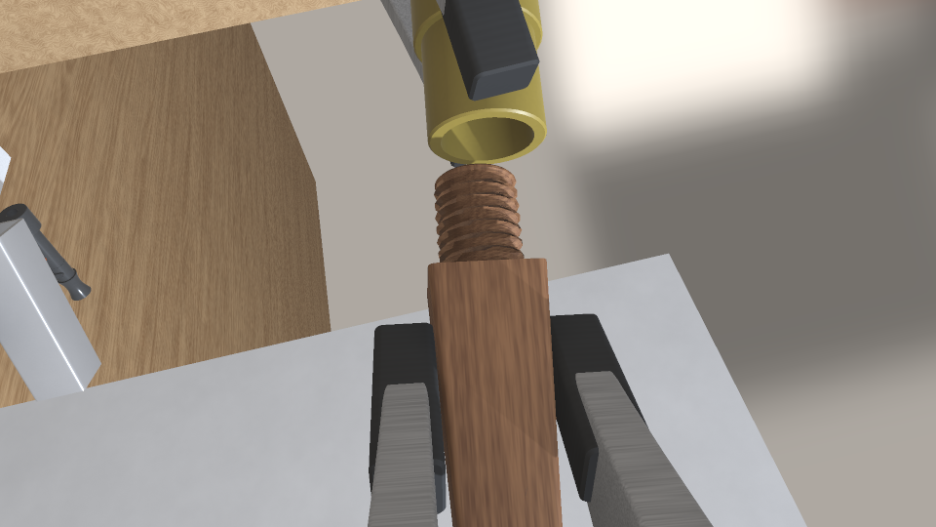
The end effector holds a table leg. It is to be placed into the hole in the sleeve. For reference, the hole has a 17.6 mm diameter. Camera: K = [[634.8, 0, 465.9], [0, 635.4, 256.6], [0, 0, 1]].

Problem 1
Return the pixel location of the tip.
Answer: (474, 182)

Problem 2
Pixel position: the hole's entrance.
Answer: (487, 140)

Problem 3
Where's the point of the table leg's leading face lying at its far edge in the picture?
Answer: (476, 198)

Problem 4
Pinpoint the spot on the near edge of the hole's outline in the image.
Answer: (486, 117)

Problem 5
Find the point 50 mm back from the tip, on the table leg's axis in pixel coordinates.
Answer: (498, 455)

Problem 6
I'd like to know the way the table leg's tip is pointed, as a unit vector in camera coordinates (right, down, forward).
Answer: [-0.07, -0.93, 0.35]

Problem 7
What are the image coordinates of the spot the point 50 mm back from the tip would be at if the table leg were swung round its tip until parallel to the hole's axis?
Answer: (499, 455)

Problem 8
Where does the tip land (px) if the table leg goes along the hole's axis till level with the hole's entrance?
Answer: (472, 152)

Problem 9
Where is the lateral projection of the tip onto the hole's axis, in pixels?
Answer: (490, 170)

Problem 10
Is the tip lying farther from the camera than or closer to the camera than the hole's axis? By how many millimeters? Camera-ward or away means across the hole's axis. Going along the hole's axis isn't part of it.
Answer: farther, 4.6 mm

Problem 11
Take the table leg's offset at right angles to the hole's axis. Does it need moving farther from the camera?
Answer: No.

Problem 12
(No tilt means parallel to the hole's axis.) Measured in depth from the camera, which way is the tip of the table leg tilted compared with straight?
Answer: Away from the camera

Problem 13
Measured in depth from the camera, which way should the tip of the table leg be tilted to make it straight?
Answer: Toward the camera
